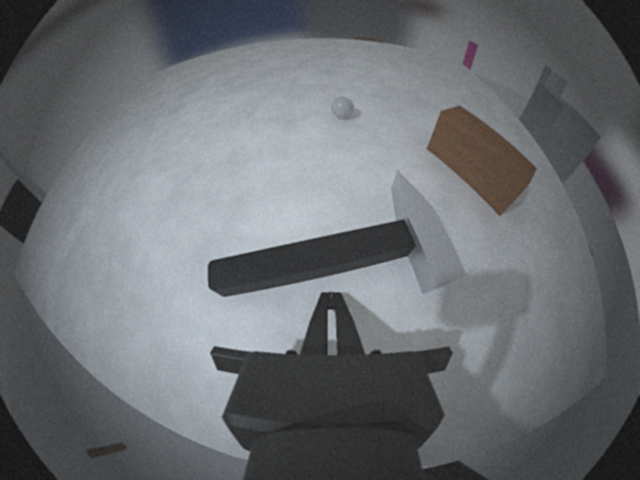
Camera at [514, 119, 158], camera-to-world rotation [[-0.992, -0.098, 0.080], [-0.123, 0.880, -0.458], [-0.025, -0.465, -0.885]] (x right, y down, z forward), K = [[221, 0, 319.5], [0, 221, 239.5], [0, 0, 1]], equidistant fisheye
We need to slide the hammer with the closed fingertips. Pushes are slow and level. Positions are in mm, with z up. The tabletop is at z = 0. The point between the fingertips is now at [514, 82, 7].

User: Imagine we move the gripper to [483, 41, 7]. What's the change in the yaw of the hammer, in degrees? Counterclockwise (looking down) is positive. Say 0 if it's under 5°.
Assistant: -16
